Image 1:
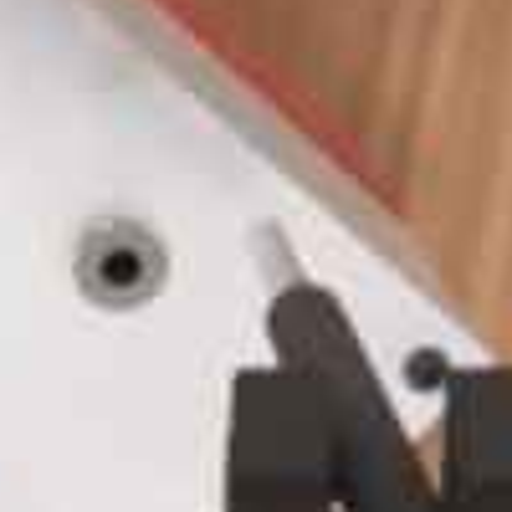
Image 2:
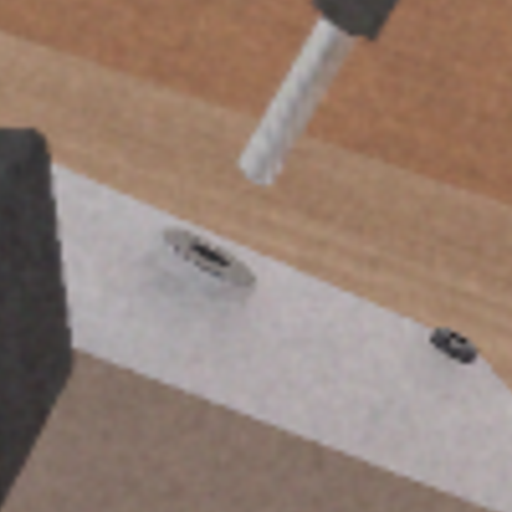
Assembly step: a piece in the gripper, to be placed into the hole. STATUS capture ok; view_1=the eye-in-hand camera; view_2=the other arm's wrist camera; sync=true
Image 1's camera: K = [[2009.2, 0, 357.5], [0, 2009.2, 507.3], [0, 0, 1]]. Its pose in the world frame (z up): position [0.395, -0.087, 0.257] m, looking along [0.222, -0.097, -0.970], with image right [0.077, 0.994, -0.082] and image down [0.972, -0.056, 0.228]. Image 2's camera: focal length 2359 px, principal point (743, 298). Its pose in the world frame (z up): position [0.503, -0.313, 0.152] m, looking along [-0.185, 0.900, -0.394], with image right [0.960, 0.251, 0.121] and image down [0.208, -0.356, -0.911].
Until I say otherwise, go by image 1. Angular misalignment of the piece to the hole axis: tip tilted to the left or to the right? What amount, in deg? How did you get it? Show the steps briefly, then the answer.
Tip at (263, 233)
30 mm back along its center line: (334, 385)
If it were straight, that would be at (344, 383)
The difference has a component of 9.7 px to the left
At about 12.02 px/mm, that's 9.7 / 12.02 = 0.8 mm
Its back end leans asin(0.8 / 30) = 2° that way, so its tip points to the right
=> Right, 2°

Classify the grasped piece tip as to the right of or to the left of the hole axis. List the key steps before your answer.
Tip at (263, 233), hole at (121, 267)
Gap along the axis ≈ 5.5 mm
Pushed straight in, it lands at (250, 209)
Its miss has a component of 141.9 px to the right
Scale that way ≈ 10.27 px/mm
Offset = 141.9 / 10.27 = 13.8 mm
=> Right
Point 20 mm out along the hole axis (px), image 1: (158, 364)
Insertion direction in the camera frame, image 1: [-0.26, -0.53, 0.81]
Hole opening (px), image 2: (209, 254)
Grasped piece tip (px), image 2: (252, 178)
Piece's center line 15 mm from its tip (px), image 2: (328, 47)
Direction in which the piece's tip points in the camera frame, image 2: [-0.52, 0.84, 0.16]
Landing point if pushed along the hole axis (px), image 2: (224, 225)
